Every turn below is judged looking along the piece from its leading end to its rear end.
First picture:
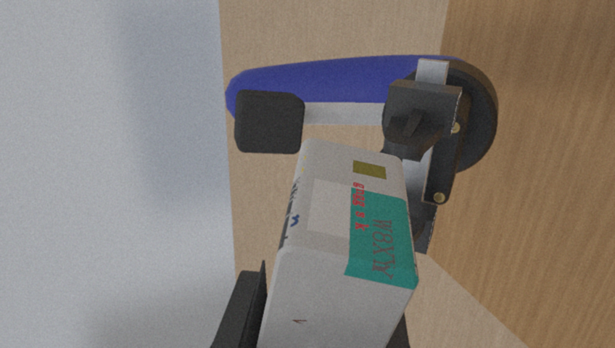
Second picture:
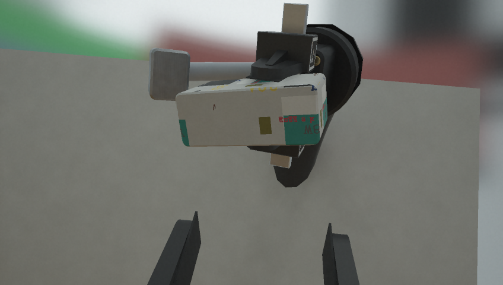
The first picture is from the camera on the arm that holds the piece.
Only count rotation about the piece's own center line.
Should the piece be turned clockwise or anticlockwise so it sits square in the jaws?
clockwise

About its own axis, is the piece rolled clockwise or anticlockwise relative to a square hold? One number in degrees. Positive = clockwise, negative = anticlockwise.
-10
